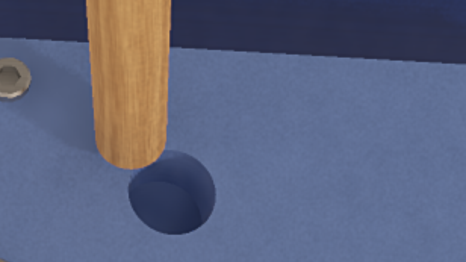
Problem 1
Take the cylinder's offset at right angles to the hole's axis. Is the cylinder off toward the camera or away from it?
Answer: away

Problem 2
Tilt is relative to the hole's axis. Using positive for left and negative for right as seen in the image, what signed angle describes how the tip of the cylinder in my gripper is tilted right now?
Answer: -8°

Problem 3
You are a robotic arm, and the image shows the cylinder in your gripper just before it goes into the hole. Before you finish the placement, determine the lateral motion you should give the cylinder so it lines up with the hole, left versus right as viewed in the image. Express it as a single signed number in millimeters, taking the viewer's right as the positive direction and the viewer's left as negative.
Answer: +5.9 mm

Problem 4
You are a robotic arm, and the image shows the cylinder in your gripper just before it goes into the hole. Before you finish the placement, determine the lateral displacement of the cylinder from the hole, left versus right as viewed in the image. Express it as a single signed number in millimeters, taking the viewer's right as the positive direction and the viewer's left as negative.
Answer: -5.9 mm
